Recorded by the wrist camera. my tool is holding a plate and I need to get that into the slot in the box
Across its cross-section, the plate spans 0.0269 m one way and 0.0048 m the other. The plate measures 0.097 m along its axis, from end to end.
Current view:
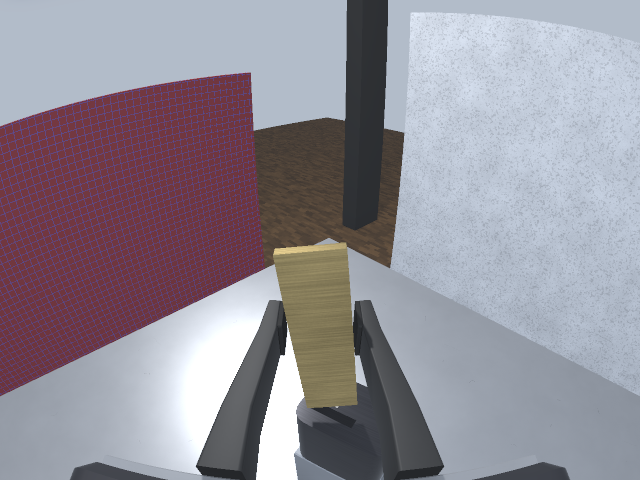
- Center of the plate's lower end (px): [332, 403]
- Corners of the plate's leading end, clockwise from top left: [307, 401], [356, 397], [357, 404], [307, 408]
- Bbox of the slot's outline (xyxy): [307, 399, 356, 428]
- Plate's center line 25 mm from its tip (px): [328, 375]
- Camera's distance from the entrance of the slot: 20.2 cm
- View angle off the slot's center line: 31 degrees
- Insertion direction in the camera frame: [0.00, 0.87, 0.50]
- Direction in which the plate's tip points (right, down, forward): [0.11, 0.87, 0.47]
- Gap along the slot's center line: 11.3 mm
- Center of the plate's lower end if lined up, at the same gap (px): [332, 403]
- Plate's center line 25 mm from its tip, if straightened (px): [333, 376]
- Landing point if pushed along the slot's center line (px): [331, 413]
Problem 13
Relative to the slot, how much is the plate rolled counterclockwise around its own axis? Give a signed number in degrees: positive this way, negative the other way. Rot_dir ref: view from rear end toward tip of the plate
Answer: +32
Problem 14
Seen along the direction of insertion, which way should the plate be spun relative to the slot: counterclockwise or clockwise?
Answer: It should be spun clockwise.
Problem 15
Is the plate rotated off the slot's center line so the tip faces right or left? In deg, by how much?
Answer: 6 degrees right
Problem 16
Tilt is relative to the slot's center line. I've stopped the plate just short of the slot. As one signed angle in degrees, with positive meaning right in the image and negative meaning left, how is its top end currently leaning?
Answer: -6°
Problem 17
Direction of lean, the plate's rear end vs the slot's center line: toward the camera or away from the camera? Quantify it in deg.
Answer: 1 degree away
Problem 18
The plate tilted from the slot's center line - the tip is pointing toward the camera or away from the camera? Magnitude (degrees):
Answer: 1 degree toward
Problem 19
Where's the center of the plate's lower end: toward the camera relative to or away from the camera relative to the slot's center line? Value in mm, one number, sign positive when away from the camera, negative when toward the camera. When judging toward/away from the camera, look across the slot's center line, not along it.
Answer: -0.1
